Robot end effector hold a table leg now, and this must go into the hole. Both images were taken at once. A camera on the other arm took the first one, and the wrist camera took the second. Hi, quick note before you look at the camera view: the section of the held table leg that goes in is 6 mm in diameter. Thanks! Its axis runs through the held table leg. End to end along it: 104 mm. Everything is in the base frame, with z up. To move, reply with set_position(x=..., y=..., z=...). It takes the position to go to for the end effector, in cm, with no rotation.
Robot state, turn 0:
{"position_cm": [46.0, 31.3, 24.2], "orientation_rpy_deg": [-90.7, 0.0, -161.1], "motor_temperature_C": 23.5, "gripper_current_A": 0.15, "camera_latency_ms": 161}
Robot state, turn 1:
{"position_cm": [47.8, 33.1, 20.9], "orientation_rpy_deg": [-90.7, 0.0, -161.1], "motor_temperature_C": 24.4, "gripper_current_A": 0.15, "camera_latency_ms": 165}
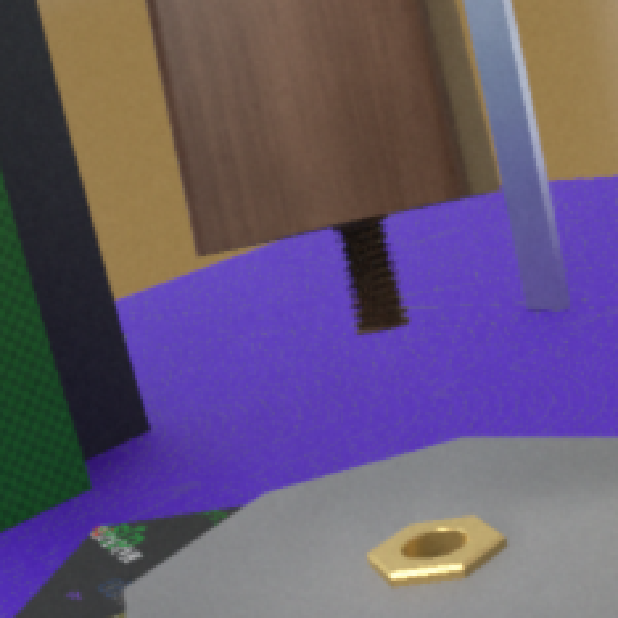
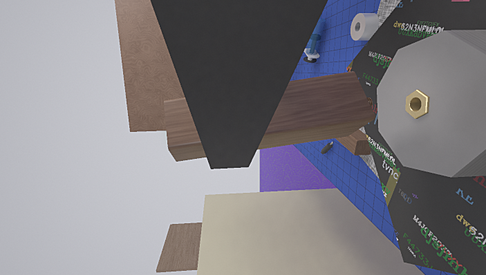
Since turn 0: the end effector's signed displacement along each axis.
[1.8, 1.8, -3.3]
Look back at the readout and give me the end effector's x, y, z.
[47.8, 33.1, 20.9]
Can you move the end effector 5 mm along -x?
set_position(x=47.3, y=33.1, z=20.9)
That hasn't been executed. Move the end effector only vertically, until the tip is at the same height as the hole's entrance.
set_position(x=47.8, y=33.1, z=18.4)
